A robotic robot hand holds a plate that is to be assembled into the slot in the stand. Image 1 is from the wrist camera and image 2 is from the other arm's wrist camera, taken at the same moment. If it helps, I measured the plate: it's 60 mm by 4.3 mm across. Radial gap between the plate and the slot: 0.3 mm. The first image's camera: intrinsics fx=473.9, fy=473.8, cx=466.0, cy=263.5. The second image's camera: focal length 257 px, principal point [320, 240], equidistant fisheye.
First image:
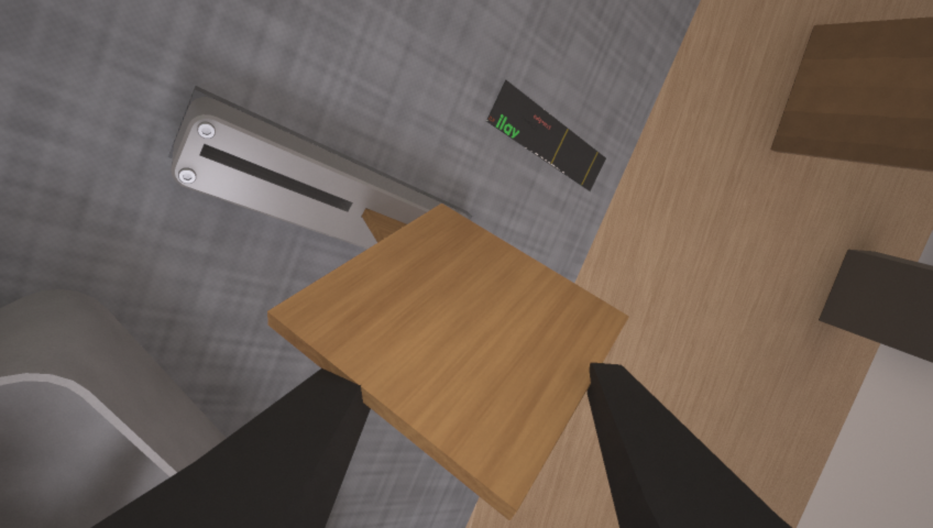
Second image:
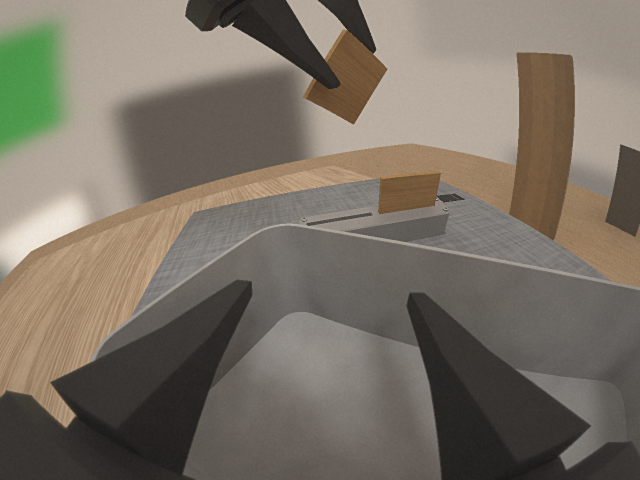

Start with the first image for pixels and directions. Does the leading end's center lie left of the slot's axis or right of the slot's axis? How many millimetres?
right, 14.4 mm
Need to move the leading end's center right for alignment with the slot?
no
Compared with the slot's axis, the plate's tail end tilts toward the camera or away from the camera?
away
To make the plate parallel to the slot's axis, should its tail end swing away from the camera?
no
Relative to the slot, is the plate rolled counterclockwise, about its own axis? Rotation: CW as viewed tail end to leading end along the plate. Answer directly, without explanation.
yes
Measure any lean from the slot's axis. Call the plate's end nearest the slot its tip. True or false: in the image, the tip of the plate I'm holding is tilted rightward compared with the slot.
False
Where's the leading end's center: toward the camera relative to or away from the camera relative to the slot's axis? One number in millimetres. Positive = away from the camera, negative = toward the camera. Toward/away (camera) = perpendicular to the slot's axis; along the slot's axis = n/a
-12.9
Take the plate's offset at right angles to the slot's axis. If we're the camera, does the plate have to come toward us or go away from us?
away from us
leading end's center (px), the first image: [368, 253]
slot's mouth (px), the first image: [283, 181]
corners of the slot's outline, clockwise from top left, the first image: [204, 143], [353, 202], [347, 212], [199, 155]
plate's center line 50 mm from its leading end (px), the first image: [540, 370]
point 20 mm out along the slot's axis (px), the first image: [290, 201]
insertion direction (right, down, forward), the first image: [-0.43, -0.51, 0.75]
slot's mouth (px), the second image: [340, 219]
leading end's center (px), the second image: [330, 111]
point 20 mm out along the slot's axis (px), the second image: [339, 200]
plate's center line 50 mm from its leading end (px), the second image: [361, 60]
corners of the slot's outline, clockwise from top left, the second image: [306, 223], [371, 212], [372, 215], [307, 226]
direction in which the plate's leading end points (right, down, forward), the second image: [-0.48, 0.77, 0.43]
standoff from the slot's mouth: 91.6 mm
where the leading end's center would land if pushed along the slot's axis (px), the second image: [335, 207]
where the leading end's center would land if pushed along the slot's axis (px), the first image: [305, 139]
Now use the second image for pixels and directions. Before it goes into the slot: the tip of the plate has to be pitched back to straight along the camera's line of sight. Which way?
Away from the lens
